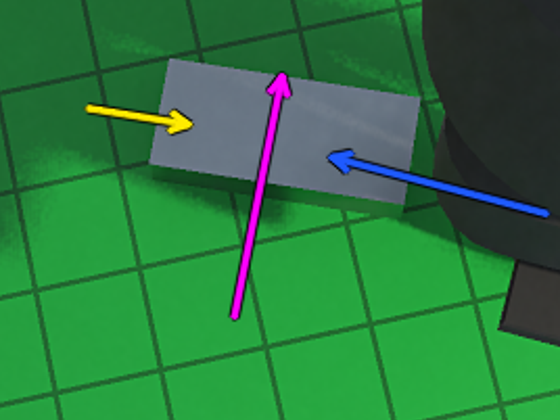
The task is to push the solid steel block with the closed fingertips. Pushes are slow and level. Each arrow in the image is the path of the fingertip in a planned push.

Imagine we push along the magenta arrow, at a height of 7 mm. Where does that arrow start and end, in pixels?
From (234, 316) to (282, 76)

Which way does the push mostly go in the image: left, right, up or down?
up

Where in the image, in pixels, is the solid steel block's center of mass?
(285, 139)

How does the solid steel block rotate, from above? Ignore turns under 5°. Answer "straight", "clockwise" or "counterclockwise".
clockwise
